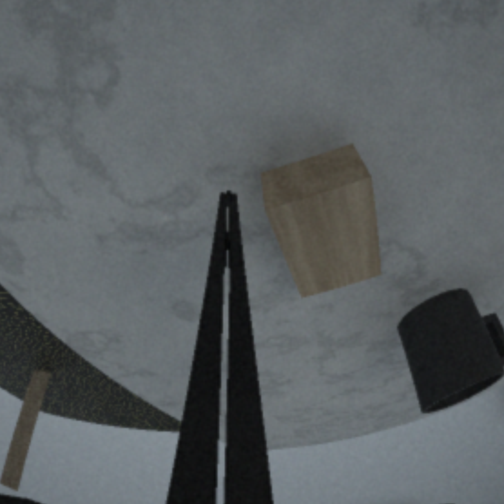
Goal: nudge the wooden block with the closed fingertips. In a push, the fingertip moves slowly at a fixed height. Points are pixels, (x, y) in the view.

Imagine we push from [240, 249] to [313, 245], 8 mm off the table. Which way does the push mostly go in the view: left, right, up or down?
right

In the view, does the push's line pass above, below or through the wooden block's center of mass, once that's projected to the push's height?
Below it

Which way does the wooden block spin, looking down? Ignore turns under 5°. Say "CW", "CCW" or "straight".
CCW
